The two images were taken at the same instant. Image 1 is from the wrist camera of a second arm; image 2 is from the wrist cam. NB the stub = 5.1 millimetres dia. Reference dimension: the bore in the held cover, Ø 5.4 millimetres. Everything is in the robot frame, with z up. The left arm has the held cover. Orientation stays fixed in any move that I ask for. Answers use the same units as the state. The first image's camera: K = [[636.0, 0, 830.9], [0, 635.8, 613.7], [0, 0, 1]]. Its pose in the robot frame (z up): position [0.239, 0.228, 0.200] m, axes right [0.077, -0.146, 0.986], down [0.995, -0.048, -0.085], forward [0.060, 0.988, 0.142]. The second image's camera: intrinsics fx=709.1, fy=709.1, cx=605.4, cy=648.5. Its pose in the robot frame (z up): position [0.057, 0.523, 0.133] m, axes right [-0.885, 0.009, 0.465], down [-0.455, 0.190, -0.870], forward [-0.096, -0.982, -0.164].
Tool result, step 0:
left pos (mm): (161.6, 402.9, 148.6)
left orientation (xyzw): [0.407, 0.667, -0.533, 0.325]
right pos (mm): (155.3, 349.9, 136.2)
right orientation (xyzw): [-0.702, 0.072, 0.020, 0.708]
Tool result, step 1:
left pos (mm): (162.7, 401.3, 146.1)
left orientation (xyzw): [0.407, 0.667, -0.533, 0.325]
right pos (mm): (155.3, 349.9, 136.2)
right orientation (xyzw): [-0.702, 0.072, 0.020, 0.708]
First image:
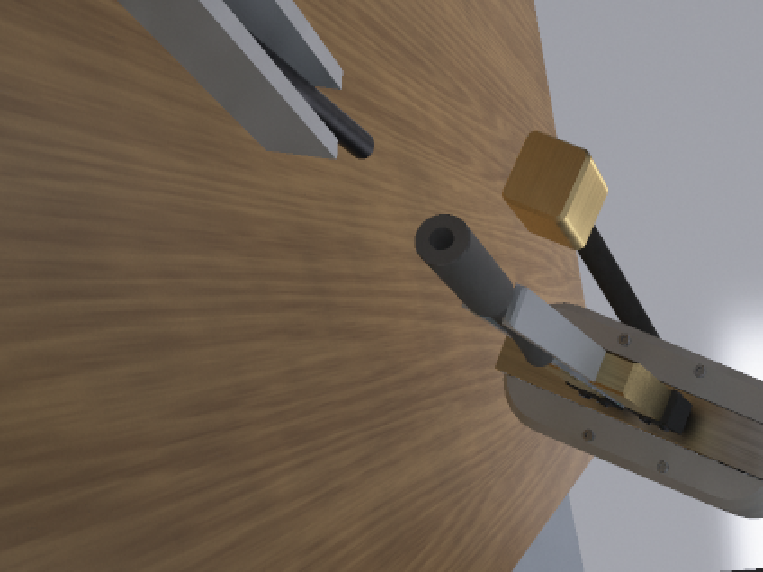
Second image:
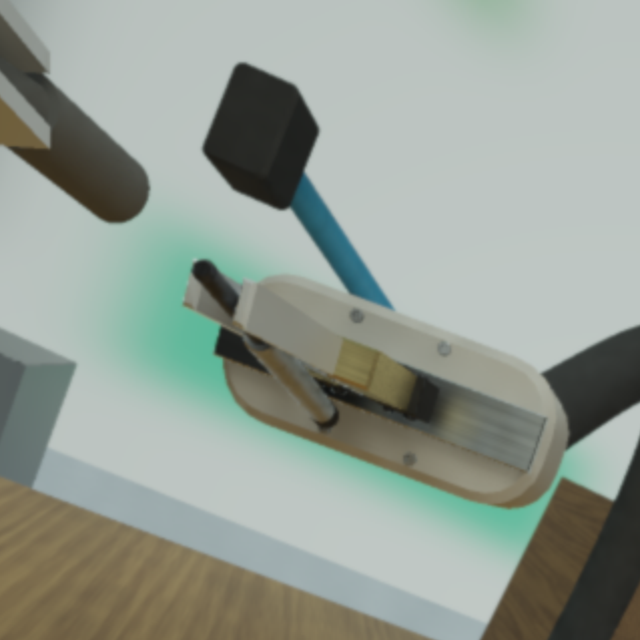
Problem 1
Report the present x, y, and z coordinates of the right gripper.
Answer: (155.3, 349.9, 136.2)

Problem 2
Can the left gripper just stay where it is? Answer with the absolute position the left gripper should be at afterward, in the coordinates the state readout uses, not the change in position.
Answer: (162.7, 401.3, 146.1)

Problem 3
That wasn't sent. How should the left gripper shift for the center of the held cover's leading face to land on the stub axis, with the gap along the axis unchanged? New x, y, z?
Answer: (156.4, 401.3, 146.2)
